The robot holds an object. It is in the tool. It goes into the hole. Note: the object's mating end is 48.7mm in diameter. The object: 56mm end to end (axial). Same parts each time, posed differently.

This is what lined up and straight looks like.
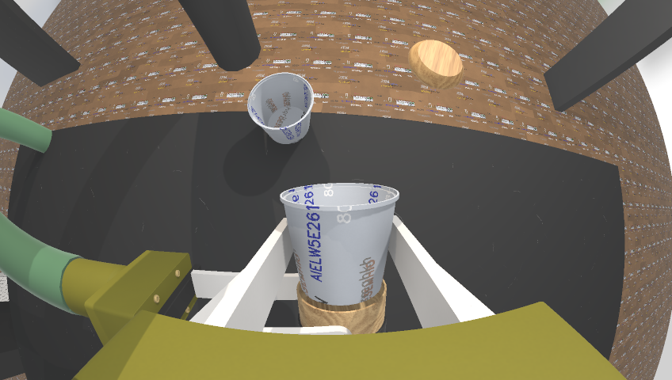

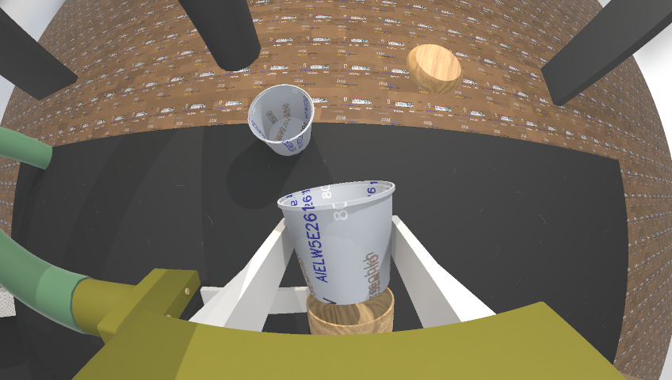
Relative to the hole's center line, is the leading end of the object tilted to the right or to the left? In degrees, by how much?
Right, 5°
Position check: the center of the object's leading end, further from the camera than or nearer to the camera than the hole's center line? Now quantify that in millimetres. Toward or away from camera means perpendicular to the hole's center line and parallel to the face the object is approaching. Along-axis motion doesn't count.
0.0 mm
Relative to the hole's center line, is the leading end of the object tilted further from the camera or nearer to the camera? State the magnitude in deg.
Nearer, 1°
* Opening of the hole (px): [350, 298]
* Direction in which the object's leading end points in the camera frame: [0.14, 0.98, 0.16]
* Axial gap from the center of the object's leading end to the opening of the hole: 12.7 mm

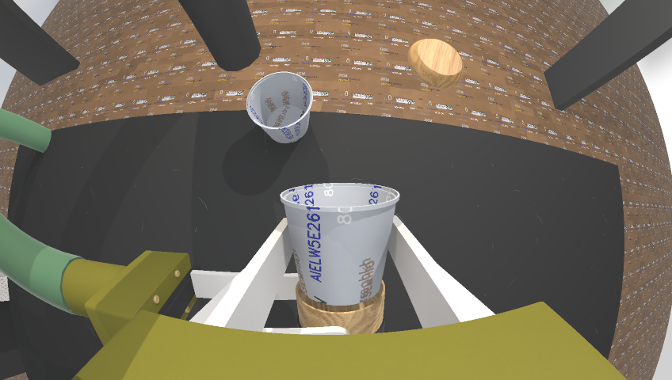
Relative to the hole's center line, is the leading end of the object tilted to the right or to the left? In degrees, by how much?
Left, 1°
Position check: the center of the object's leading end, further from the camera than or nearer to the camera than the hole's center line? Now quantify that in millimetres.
0.0 mm
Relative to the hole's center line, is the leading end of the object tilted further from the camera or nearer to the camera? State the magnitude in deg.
0°
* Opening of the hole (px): [340, 286]
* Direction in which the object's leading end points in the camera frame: [0.01, 0.98, 0.19]
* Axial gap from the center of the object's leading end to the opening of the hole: 3.1 mm

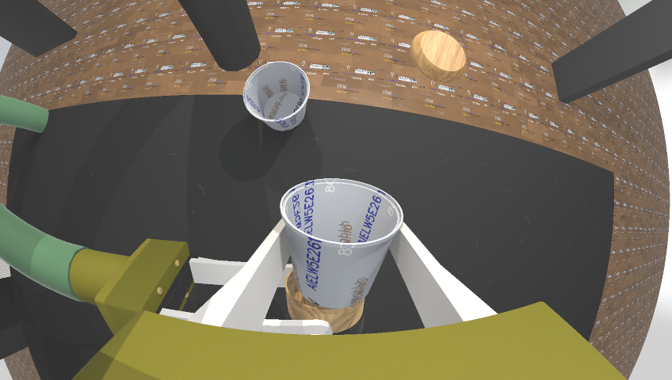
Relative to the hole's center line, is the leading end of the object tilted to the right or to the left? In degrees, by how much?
Left, 4°
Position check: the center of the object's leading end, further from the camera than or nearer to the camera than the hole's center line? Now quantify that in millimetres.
Nearer, 5.4 mm
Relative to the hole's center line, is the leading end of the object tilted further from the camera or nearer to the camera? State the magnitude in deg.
Further, 9°
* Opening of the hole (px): [325, 281]
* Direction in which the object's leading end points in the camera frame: [-0.10, 0.88, 0.46]
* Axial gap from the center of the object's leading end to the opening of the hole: 7.2 mm

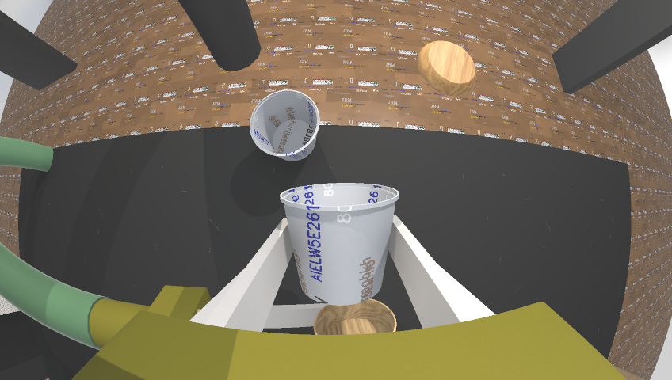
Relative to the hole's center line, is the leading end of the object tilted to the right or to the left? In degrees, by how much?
Left, 2°
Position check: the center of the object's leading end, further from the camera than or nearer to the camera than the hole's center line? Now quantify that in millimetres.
Further, 4.1 mm
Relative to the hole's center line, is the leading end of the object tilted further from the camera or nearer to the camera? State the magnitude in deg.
Nearer, 5°
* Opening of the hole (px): [354, 322]
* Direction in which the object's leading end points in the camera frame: [0.02, 0.98, 0.18]
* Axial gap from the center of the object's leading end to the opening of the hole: 32.1 mm

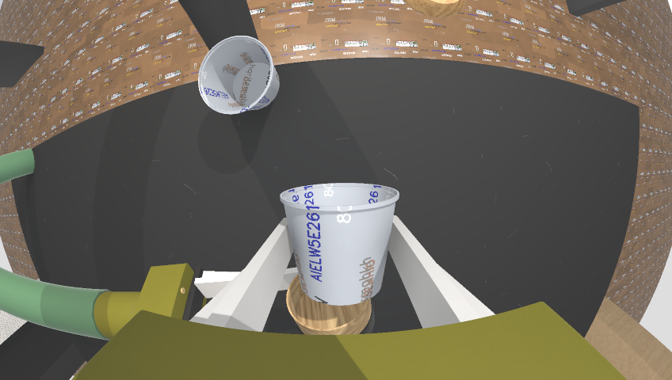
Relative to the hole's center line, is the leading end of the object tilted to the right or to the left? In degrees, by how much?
Left, 12°
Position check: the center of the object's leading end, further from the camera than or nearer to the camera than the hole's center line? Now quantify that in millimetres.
Nearer, 2.8 mm
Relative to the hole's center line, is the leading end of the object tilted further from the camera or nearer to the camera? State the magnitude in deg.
Nearer, 22°
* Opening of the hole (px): [327, 292]
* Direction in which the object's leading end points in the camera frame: [0.02, 0.98, 0.18]
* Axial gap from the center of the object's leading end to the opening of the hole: 11.4 mm

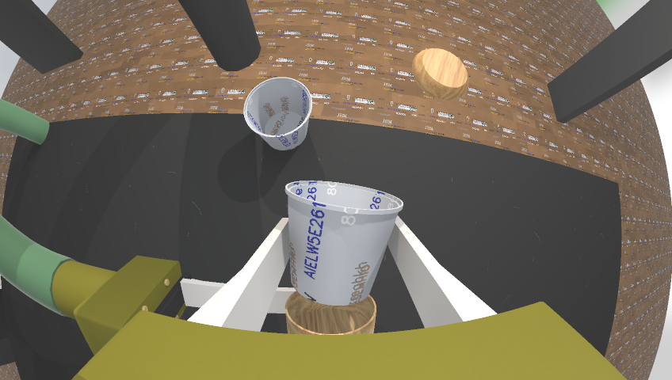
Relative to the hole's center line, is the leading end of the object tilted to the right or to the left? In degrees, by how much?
Left, 7°
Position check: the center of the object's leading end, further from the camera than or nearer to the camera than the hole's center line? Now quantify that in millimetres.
Further, 7.8 mm
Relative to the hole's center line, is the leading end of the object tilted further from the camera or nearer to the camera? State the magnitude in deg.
0°
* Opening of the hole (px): [330, 305]
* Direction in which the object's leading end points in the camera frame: [-0.14, 0.97, 0.19]
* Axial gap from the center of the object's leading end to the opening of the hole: 12.5 mm

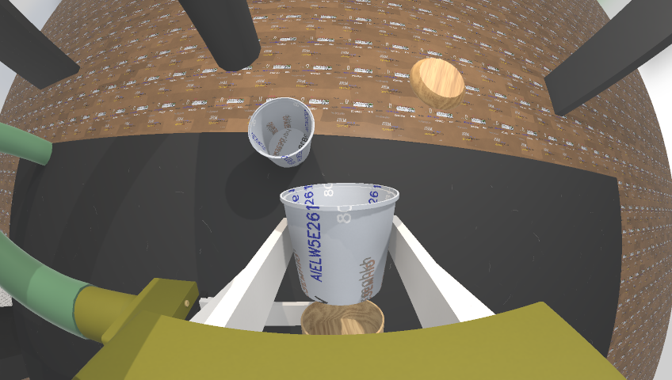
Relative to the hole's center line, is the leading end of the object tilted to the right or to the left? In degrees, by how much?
0°
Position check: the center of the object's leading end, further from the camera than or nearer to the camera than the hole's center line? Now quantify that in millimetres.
Further, 0.1 mm
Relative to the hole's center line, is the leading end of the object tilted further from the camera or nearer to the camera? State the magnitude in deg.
0°
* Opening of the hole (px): [342, 317]
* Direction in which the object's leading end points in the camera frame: [0.02, 0.98, 0.18]
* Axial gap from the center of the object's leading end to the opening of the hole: 28.5 mm
